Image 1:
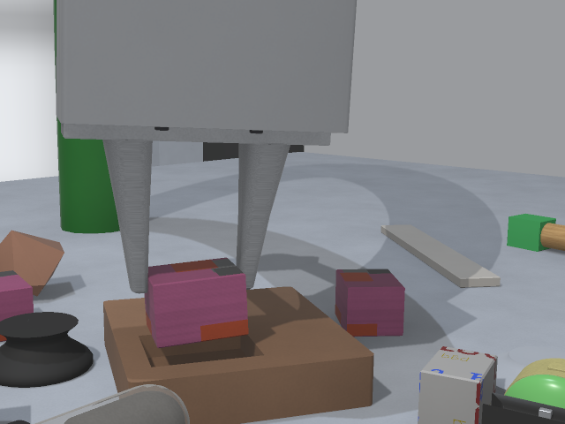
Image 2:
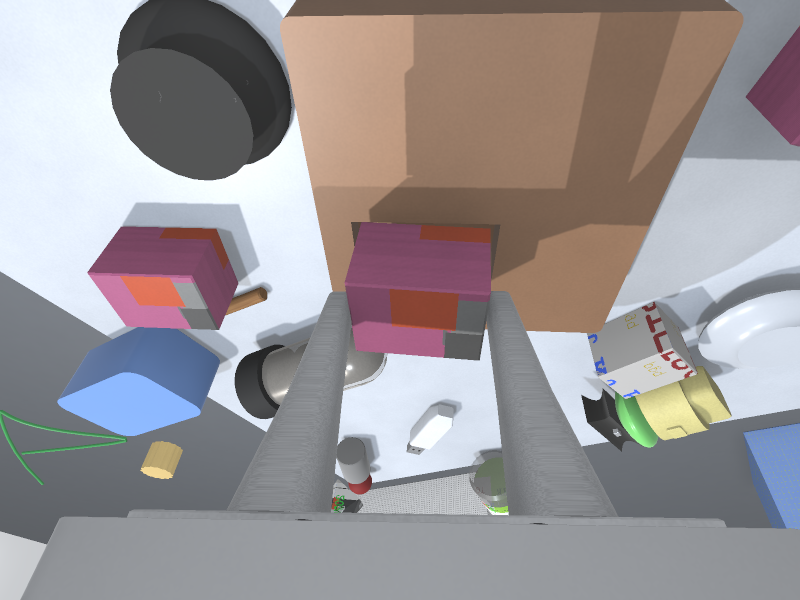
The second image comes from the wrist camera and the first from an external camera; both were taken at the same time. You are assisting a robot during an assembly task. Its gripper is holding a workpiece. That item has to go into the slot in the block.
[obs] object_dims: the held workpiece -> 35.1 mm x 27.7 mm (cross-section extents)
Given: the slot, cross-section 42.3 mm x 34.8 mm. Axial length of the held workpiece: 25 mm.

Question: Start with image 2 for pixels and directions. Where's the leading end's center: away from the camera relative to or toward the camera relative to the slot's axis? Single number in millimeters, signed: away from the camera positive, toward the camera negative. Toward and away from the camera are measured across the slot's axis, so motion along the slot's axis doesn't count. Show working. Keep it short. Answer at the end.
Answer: Image 2: leading end at x=424, y=261, slot at x=424, y=267
Image 1: leading end at x=196, y=330, slot at x=199, y=345
Let g be the gap along the axis, d the offset away from image 2's camera, and s the offset to the right in image 2
s ≈ 0.0 mm
In image 2 it looks -1.9 mm out along the axis: 0.69 g + 0.72 d = -1.9
In image 1 it looks 5.7 mm out along the axis: 0.94 g - 0.34 d + 0.06 s = 5.7
Solving: g = 3.8 mm, d = -6.3 mm
So: -6.3
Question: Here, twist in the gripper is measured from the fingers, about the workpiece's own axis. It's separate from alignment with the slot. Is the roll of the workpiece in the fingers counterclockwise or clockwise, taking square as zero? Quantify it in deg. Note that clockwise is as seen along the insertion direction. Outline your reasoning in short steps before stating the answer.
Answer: Across its leading end, its midline runs from x=368, y=257 to x=482, y=264
Square in the fingers, that would run from x=368, y=257 to x=482, y=264
So it's rolled about 0°
So: 0°
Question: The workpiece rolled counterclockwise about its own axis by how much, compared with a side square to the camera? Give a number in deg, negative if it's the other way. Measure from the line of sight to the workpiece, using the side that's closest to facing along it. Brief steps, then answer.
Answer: Across its leading end, its midline runs from x=368, y=257 to x=482, y=264
Square to the camera, that would run from x=367, y=254 to x=482, y=268
So it's rolled about 5° counterclockwise
So: +5
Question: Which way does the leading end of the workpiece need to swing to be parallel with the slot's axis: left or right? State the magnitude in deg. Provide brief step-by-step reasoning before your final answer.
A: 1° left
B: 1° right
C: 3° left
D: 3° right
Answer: Leading end at x=424, y=261
20 mm back along its center line: x=418, y=312
If it were straight, that would be at x=422, y=312
The difference has a component of 4.0 px left
At about 3.76 px/mm, that's 4.0 / 3.76 = 1.1 mm
Its rear end leans asin(1.1 / 20) = 3° that way, so its leading end points right
So: C
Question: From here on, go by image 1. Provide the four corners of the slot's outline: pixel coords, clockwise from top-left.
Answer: x=138, y=335, x=240, y=326, x=264, y=355, x=151, y=367
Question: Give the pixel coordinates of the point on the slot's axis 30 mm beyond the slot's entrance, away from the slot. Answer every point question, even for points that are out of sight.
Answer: x=198, y=270
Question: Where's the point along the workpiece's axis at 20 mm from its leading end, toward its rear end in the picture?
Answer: x=193, y=281
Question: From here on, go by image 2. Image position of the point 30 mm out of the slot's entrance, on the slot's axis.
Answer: x=420, y=345
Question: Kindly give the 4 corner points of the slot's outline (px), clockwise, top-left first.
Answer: x=350, y=221, x=500, y=224, x=487, y=306, x=362, y=302
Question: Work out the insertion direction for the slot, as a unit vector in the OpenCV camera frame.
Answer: [0.07, -0.74, 0.67]
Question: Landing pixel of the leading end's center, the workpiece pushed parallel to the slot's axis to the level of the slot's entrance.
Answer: x=425, y=252
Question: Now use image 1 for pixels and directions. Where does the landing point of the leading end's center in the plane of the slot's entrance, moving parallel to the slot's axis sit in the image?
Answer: x=196, y=339
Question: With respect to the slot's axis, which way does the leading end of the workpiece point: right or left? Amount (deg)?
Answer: right, 3°
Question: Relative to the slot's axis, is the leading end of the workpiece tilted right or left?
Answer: right
